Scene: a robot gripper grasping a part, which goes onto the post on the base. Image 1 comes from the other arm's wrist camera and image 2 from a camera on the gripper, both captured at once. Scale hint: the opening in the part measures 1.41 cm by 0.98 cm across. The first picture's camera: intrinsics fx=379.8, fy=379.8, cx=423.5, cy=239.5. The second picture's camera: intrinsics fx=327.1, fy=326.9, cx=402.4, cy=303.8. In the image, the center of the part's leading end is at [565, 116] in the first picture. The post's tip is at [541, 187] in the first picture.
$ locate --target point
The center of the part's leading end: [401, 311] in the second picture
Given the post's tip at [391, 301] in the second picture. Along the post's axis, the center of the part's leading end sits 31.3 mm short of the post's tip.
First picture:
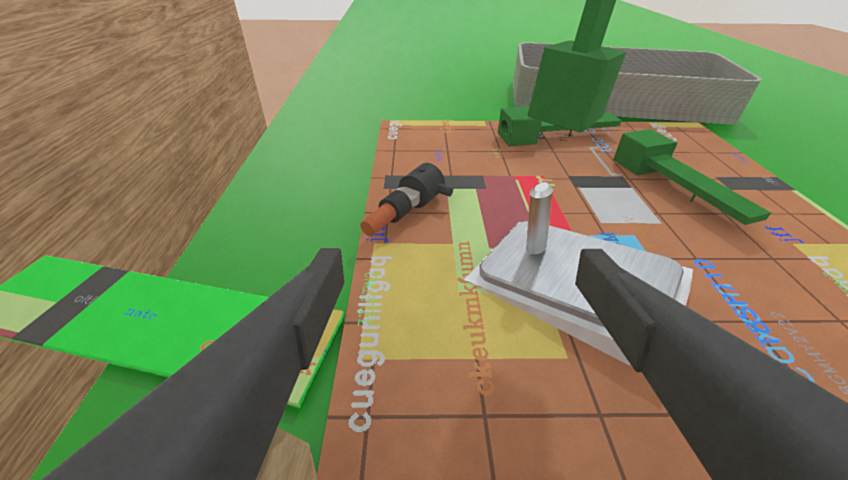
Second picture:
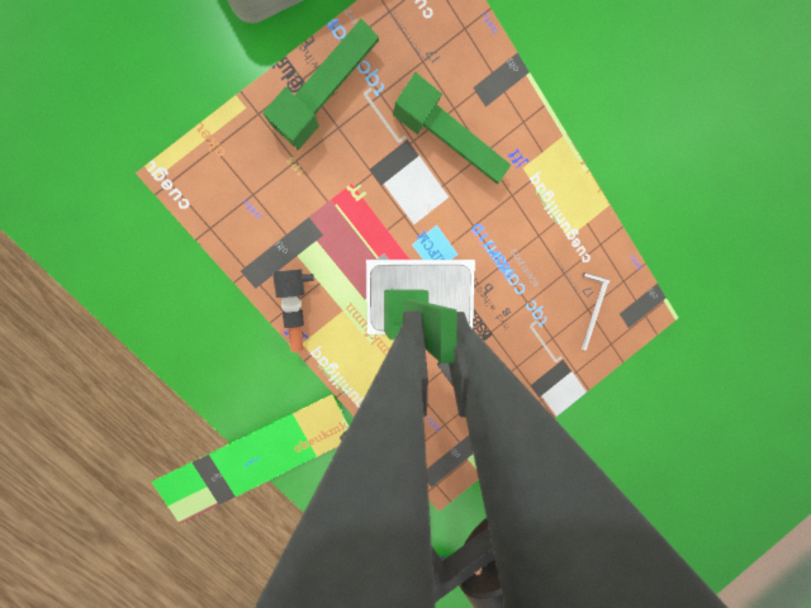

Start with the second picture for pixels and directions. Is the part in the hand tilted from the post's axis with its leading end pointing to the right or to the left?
Left

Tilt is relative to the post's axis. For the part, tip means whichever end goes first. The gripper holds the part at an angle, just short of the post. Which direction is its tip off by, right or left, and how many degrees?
Left, 10 degrees

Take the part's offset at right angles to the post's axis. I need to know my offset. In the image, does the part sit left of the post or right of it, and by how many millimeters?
Right of it, 7.4 mm

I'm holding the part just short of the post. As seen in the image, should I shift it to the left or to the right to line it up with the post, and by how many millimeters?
To the left, 7.4 mm

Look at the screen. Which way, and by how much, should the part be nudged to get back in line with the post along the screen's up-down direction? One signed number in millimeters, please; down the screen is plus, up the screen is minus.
-2.0 mm

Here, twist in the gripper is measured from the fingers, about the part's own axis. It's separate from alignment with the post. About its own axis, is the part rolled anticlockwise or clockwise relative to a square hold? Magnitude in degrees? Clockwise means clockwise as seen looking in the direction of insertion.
0°

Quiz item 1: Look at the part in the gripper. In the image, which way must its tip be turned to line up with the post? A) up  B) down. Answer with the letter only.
A

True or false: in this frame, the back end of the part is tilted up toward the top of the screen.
True
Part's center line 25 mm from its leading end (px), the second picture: [409, 315]
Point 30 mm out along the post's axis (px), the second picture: [388, 307]
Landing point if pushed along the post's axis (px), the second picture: [402, 304]
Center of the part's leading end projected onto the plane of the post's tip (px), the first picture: [556, 192]
